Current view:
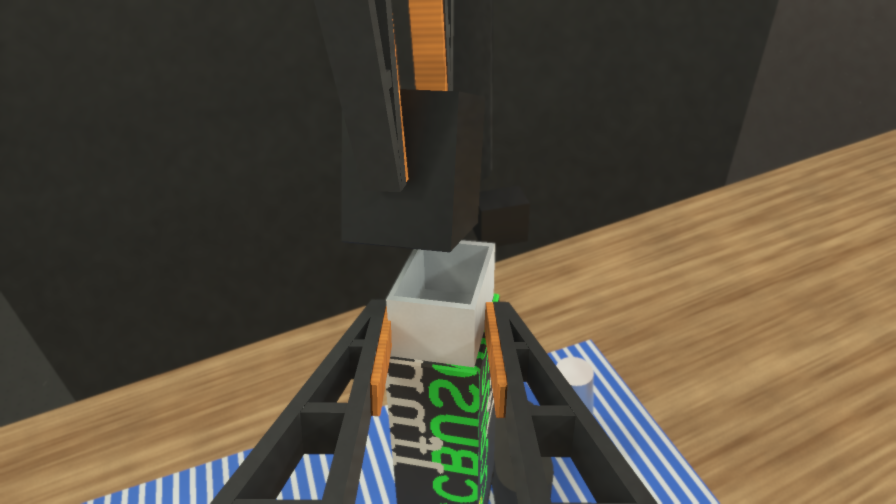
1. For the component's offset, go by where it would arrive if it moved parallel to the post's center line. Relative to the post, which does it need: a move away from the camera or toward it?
toward
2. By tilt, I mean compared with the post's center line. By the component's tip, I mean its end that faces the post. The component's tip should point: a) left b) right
b
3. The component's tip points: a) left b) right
a
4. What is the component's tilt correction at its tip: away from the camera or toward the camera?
The tip needs 16° away from the camera.
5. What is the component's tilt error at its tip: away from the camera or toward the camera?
The tip is off by 16° toward the camera.
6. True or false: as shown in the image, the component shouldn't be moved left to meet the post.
True
